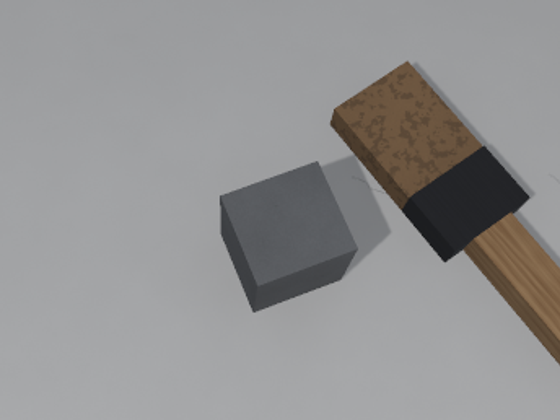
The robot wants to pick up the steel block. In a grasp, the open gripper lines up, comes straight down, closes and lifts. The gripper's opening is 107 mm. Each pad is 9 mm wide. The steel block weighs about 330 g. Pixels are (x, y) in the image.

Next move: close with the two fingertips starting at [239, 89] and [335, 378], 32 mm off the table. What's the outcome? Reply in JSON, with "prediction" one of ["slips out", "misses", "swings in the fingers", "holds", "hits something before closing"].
{"prediction": "holds"}
